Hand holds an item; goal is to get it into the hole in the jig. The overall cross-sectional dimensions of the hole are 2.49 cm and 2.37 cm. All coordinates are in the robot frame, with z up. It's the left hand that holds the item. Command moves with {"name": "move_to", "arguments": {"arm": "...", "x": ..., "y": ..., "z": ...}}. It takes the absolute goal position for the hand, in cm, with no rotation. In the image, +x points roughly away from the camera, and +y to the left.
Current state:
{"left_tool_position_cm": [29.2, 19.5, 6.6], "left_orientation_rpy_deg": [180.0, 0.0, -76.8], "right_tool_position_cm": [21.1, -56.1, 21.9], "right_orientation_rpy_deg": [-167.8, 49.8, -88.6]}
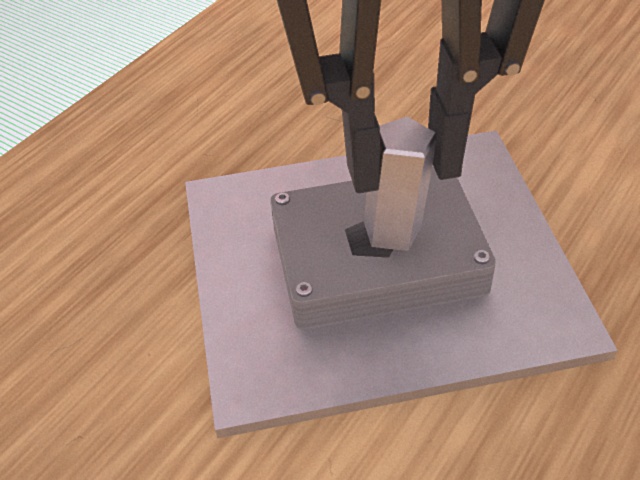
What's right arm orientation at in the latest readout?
[-167.8, 49.8, -88.6]
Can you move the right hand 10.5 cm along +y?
{"name": "move_to", "arguments": {"arm": "right", "x": 21.1, "y": -45.6, "z": 21.9}}
